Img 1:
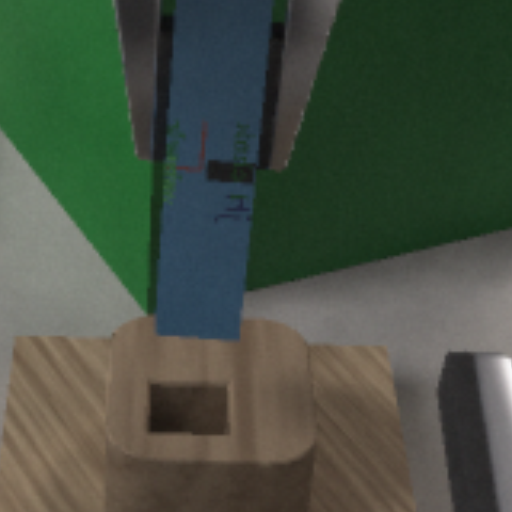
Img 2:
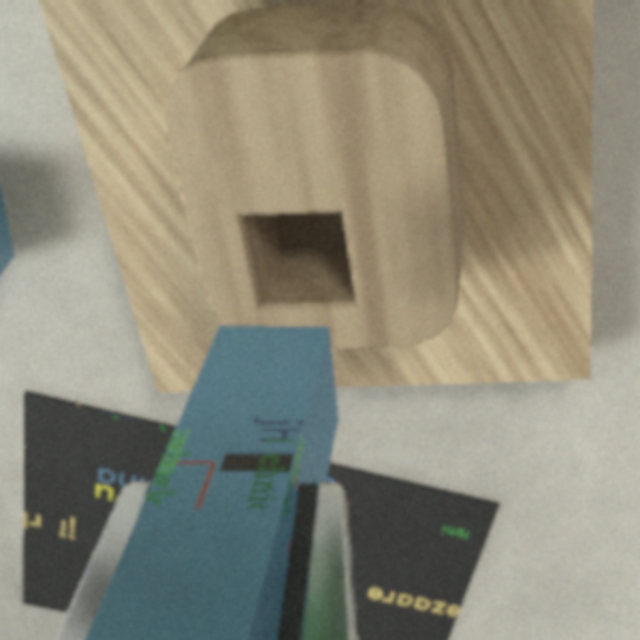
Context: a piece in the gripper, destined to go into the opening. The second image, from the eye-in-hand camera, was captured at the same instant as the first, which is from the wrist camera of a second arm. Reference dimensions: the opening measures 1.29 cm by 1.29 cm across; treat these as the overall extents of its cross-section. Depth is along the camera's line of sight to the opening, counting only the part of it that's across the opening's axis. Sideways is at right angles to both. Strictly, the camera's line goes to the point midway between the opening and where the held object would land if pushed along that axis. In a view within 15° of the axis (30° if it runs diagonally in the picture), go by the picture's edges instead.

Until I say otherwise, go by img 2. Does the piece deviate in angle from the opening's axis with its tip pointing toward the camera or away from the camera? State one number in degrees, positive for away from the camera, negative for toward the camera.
3

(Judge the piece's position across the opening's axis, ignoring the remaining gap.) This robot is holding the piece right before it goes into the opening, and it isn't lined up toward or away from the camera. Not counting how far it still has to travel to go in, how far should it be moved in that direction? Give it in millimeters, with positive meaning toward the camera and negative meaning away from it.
+3.4 mm

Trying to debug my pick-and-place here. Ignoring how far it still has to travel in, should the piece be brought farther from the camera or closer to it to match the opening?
Closer

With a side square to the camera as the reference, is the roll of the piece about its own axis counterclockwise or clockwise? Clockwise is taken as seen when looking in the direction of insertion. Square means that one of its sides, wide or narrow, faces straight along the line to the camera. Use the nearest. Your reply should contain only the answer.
Counterclockwise

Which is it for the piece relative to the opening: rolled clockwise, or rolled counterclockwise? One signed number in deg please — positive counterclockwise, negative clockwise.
-3

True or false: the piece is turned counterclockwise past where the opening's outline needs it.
False

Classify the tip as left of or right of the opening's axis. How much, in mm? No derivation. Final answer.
Right, 2.0 mm

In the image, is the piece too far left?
No

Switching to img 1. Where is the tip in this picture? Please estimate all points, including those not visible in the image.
(198, 315)

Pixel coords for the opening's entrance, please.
(189, 407)

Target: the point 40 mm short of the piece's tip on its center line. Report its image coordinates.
(218, 69)

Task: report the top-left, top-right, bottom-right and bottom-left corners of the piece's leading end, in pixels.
(159, 291), (240, 297), (239, 341), (154, 334)

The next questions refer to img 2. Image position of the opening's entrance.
(299, 261)

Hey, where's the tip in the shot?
(281, 373)

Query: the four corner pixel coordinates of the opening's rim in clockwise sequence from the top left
(241, 217), (341, 213), (355, 303), (260, 306)

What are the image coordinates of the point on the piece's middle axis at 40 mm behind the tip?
(211, 597)

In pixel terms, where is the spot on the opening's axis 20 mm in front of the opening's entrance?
(273, 341)

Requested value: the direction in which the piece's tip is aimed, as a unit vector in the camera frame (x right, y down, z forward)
[-0.01, -0.61, 0.79]

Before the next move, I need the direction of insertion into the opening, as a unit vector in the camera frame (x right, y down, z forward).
[0.01, -0.65, 0.76]

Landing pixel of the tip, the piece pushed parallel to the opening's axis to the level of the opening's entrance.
(307, 288)

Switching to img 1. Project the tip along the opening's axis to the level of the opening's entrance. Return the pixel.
(192, 422)

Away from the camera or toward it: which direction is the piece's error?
Toward the camera.

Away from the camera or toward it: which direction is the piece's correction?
Away from the camera.

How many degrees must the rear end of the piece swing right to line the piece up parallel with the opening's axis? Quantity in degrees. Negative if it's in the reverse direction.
-1
